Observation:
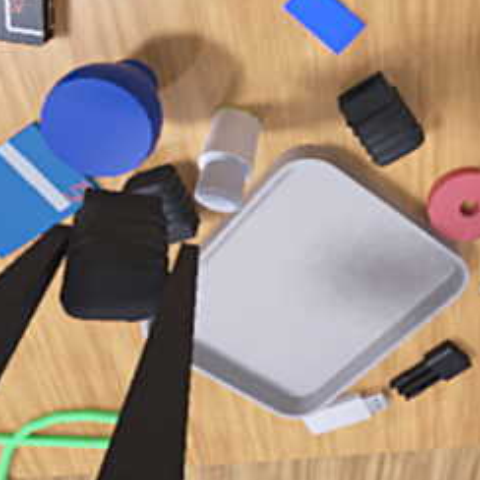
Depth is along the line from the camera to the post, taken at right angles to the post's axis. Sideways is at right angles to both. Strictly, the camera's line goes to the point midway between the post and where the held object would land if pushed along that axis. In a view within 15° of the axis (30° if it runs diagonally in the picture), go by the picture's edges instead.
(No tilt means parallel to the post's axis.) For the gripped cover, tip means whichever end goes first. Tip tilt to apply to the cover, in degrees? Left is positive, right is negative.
-15°
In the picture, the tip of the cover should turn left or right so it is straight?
right
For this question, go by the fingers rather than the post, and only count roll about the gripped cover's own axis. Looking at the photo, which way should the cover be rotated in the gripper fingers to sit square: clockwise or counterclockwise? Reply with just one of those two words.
counterclockwise
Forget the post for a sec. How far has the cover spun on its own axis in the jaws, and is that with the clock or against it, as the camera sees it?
9 degrees with the clock
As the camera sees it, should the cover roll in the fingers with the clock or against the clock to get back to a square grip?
against the clock
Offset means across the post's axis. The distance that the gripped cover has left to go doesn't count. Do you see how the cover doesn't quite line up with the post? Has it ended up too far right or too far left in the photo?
It's ended up too far left.
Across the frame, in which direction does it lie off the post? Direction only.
left
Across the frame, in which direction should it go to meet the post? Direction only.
right
